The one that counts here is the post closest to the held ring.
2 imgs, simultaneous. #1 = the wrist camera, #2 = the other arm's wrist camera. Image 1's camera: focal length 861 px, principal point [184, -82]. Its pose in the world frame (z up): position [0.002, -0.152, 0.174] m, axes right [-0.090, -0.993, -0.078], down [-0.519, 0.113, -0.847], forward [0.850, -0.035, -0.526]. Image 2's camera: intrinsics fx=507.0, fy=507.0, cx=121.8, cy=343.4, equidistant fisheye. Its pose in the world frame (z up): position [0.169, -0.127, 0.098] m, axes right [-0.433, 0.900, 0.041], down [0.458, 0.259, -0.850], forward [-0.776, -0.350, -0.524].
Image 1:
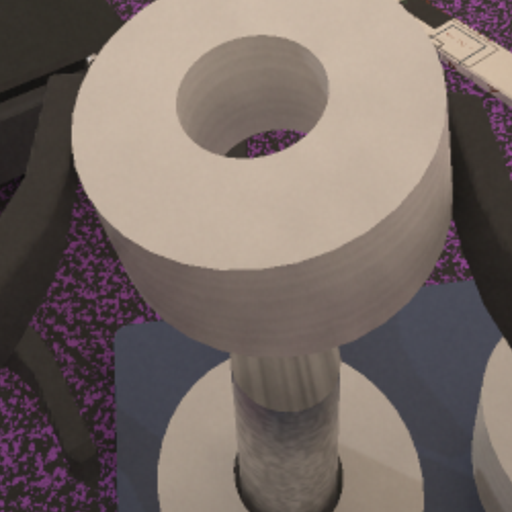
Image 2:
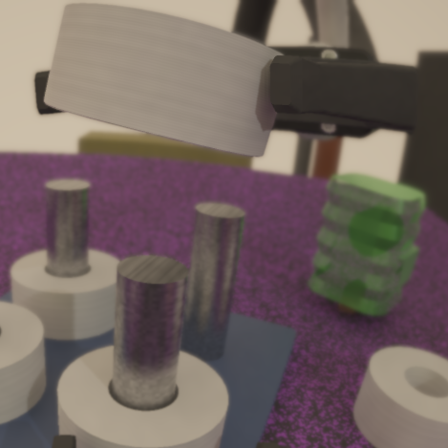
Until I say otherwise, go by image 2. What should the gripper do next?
Swing the held ring's top 10 deg to the left and 2 deg toward the viewer, pivoting on its bottom. Shift the held ring 1.5 mm to the right and 3.2 mm away from the viewer. Then guide it straight on.
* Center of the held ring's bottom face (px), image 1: [277, 186]
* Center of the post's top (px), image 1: [284, 356]
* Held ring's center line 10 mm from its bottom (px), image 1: [264, 139]
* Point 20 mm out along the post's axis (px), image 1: [282, 268]
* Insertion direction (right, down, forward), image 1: [0.08, 0.85, 0.53]
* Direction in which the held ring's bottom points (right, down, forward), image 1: [0.22, 0.76, 0.61]
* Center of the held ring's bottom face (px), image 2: [155, 124]
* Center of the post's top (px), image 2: [152, 268]
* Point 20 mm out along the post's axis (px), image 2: [158, 179]
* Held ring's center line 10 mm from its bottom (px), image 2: [167, 75]
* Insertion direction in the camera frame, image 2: [-0.04, 0.85, 0.52]
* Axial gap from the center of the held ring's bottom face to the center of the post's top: 31.8 mm
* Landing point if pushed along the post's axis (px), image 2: [145, 273]
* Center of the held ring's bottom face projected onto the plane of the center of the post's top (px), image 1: [281, 333]
